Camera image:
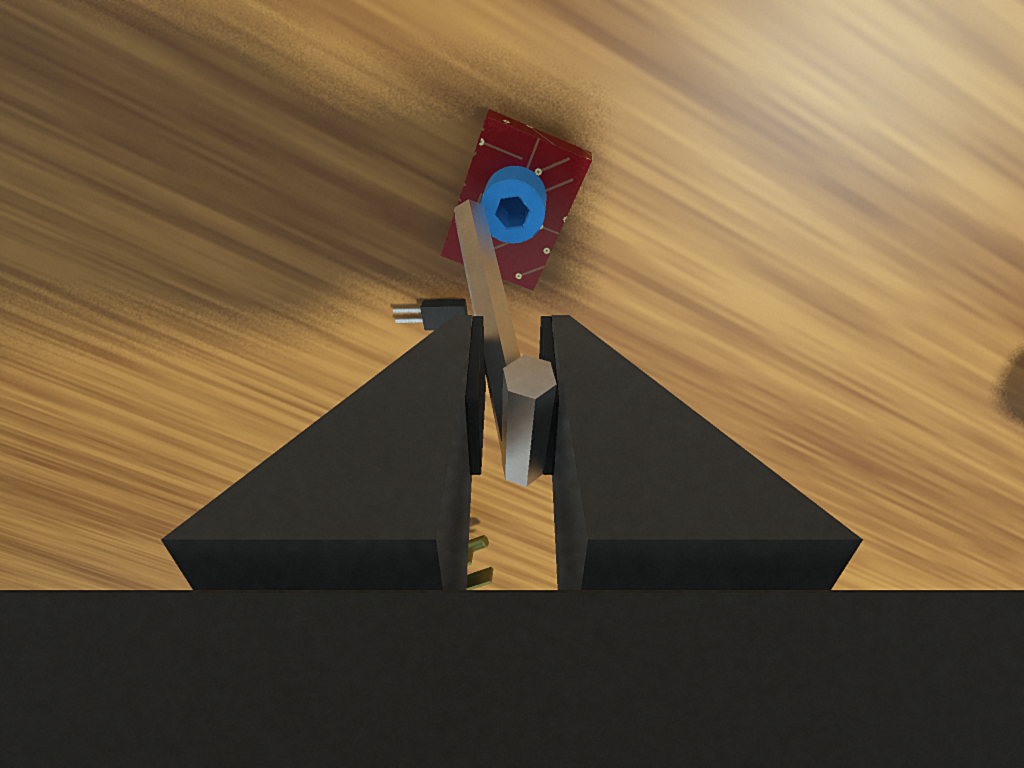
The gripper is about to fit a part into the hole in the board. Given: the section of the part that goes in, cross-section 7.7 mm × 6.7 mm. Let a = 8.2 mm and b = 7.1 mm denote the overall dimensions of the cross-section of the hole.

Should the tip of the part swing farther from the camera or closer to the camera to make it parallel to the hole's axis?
Farther
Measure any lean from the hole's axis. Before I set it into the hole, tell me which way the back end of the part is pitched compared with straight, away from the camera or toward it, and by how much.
Away from the camera by 12°
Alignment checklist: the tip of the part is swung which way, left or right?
left
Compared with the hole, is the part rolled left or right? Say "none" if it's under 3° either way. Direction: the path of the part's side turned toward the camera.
Left
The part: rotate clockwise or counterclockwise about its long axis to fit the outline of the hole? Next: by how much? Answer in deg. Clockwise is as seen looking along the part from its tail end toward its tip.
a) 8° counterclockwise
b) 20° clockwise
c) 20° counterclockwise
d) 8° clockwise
b
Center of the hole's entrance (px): (511, 213)
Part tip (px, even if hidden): (469, 211)
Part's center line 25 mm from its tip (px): (485, 288)
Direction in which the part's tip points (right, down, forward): [-0.18, -0.80, 0.57]
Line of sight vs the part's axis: 38°
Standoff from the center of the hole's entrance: 1 mm
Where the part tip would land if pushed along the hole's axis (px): (469, 209)
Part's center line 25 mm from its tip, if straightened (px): (451, 258)
